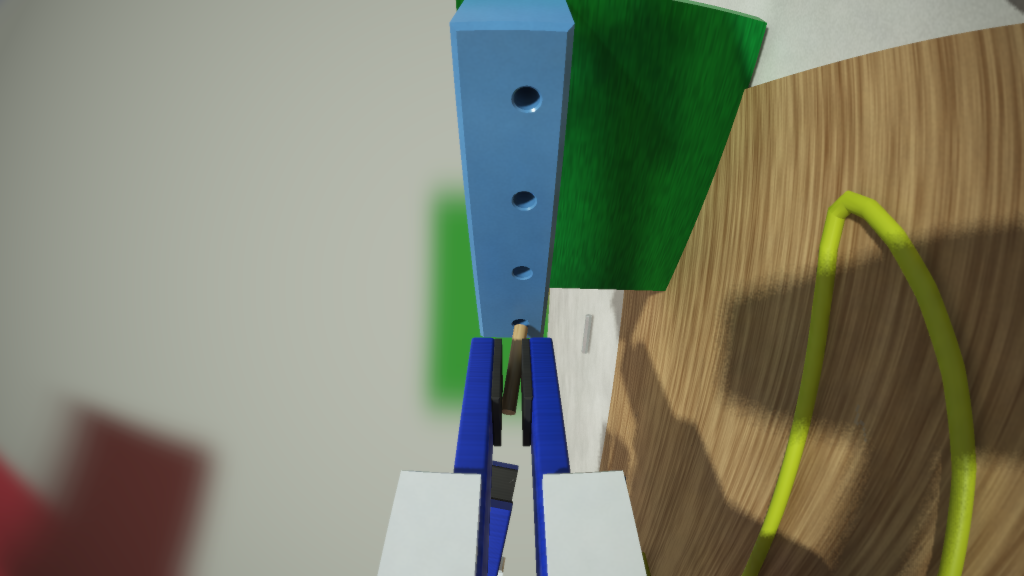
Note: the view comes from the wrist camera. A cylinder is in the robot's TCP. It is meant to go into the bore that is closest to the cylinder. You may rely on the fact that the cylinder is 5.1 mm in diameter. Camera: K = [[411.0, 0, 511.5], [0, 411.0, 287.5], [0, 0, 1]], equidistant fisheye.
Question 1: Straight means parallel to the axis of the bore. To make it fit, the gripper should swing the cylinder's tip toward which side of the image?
Left
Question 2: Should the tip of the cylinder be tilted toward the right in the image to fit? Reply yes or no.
no
